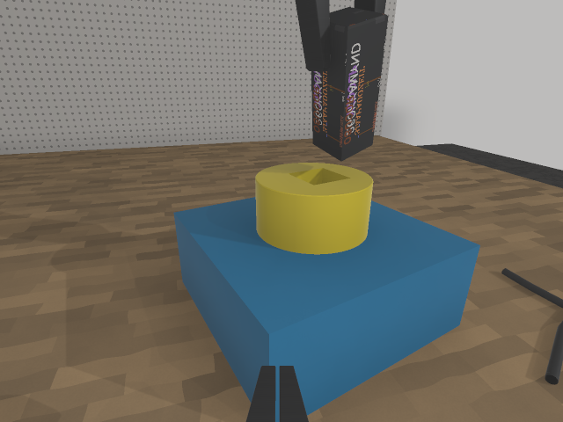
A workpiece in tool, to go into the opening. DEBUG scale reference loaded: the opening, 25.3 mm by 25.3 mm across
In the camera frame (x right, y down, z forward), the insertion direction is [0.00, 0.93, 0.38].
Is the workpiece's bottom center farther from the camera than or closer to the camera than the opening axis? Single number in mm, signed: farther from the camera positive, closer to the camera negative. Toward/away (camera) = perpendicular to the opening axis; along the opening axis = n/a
+13.3
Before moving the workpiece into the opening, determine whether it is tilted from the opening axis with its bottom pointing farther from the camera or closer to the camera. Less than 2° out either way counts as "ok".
Farther
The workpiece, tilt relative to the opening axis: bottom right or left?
Right
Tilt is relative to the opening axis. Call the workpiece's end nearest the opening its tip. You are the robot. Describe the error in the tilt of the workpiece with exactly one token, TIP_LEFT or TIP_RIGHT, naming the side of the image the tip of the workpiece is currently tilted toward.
TIP_RIGHT
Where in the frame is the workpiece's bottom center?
x=342, y=145
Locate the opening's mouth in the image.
x=318, y=175
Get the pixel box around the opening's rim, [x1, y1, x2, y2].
[287, 168, 350, 185]
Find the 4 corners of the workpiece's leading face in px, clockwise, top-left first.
x=314, y=145, x=342, y=131, x=370, y=146, x=341, y=161
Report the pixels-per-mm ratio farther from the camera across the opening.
0.5
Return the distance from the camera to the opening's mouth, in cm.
18.9 cm
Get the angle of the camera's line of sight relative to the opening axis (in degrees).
74°
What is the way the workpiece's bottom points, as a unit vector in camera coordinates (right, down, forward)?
[0.08, 0.72, 0.69]
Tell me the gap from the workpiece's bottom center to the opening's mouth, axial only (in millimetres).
14.8 mm
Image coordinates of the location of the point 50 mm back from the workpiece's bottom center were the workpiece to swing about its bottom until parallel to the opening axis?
x=349, y=50
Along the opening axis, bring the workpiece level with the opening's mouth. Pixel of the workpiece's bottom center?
x=340, y=170
